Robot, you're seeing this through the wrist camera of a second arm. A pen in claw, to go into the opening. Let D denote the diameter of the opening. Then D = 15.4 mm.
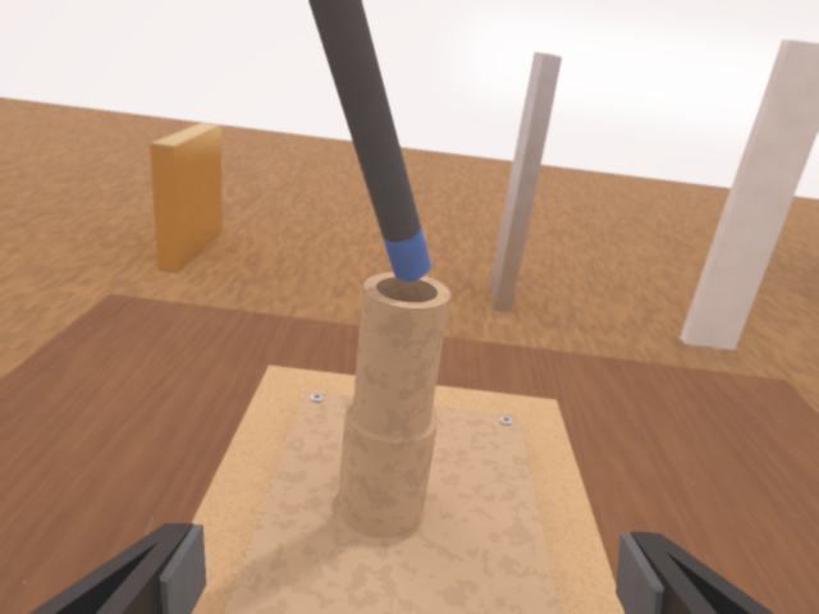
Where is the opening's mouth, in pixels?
(407, 289)
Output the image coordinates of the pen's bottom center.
(413, 271)
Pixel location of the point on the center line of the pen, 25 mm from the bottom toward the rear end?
(387, 183)
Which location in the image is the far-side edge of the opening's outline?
(408, 277)
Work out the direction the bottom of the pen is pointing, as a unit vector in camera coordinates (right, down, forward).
[0.23, 0.74, 0.63]
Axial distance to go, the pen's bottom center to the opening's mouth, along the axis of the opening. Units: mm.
4.3 mm
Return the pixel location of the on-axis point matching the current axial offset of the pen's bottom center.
(409, 273)
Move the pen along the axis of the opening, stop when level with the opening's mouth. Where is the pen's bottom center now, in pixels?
(411, 287)
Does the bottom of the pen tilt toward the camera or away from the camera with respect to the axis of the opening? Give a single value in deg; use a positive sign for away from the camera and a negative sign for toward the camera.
17
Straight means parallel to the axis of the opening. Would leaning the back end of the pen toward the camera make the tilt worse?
Yes
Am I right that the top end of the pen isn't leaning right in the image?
Yes
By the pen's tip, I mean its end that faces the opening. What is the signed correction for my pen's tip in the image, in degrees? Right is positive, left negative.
-19°
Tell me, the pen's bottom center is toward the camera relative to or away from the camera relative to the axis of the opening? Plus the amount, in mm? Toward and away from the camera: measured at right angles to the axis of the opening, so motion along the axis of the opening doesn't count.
1.5 mm away
